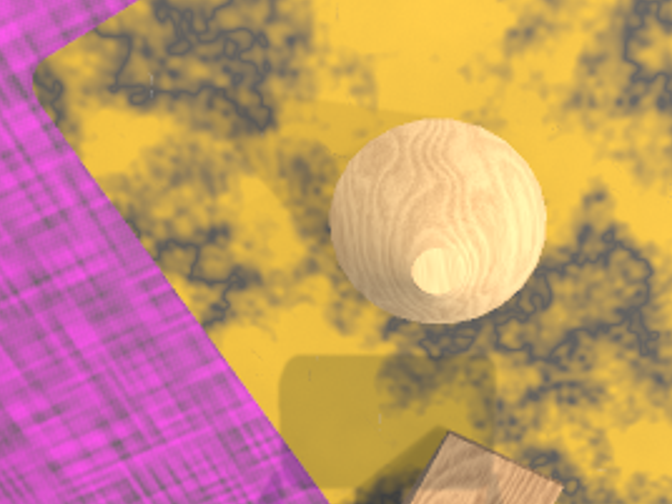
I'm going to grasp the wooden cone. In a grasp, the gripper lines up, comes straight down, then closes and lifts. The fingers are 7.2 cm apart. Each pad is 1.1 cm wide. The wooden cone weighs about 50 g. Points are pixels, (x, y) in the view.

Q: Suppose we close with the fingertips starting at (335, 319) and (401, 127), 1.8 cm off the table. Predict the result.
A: It slips out as the fingers close.
